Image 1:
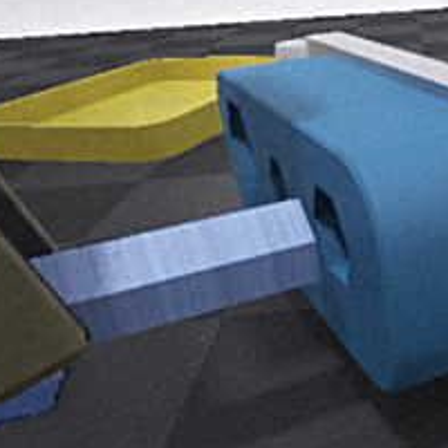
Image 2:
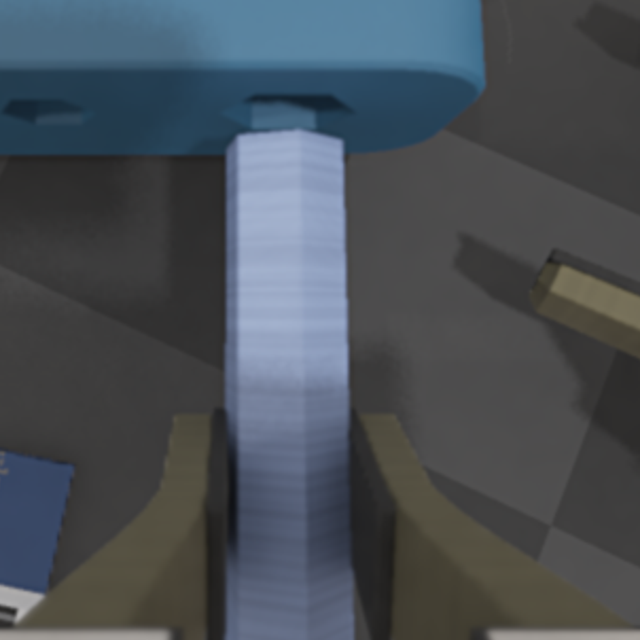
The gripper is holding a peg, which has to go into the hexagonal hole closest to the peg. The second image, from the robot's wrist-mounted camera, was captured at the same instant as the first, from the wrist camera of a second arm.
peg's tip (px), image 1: (303, 239)
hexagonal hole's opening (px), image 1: (330, 234)
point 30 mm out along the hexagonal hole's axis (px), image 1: (138, 284)
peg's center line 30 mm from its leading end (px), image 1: (105, 290)
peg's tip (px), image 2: (282, 145)
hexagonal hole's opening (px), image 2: (288, 113)
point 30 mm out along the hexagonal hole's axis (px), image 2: (291, 348)
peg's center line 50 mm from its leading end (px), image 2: (287, 557)
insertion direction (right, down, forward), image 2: [0.00, -0.99, 0.14]
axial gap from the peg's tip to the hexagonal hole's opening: 4.4 mm
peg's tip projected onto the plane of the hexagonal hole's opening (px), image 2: (282, 113)
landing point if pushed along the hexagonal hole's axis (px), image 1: (328, 233)
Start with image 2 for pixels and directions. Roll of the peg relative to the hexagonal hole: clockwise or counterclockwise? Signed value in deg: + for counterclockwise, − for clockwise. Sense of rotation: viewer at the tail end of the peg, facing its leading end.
18.8
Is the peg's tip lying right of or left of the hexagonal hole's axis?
left
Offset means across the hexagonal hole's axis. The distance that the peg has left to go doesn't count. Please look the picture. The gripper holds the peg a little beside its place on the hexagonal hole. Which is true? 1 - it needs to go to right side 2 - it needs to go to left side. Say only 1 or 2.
1
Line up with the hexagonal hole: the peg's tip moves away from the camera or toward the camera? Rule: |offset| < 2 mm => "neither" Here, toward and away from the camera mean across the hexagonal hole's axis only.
neither
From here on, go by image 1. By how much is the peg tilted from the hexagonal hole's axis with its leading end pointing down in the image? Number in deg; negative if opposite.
0.0
